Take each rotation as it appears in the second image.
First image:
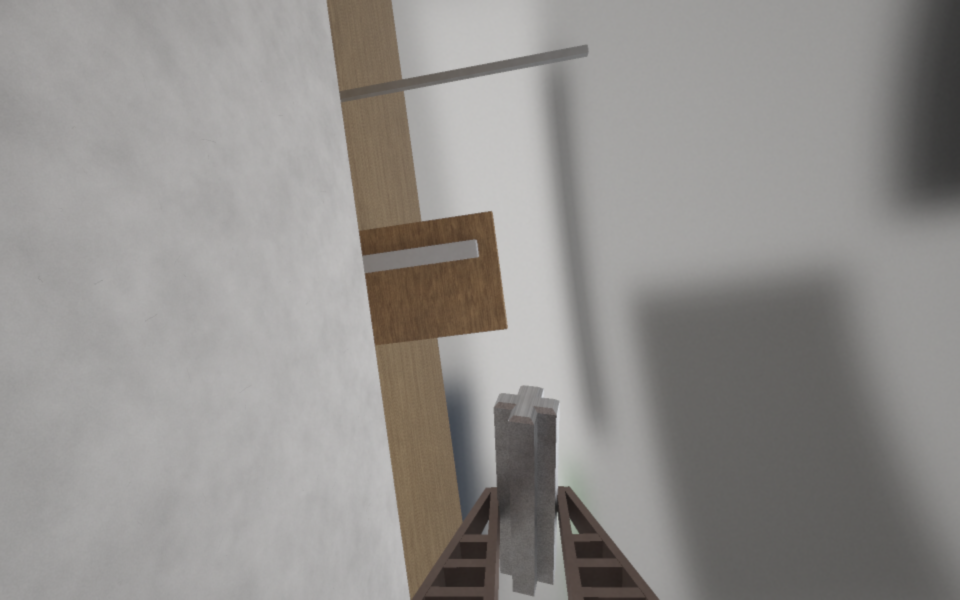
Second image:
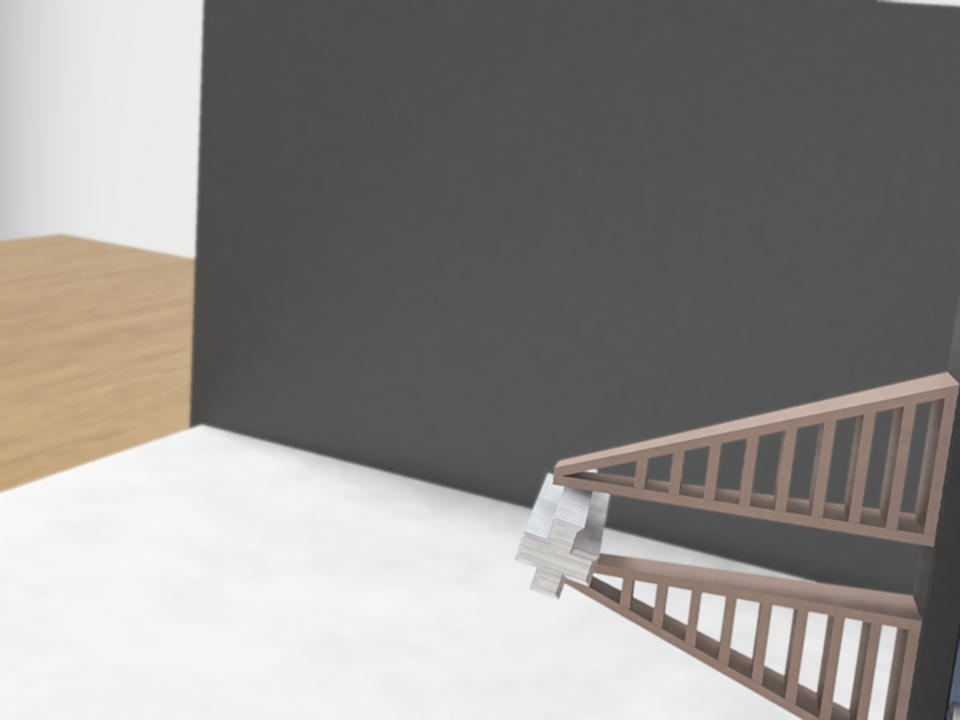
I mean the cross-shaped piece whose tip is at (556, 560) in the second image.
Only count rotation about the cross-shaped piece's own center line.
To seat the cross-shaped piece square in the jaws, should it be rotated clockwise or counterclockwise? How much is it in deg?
12.3 deg counterclockwise
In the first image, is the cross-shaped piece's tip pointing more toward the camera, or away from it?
Toward
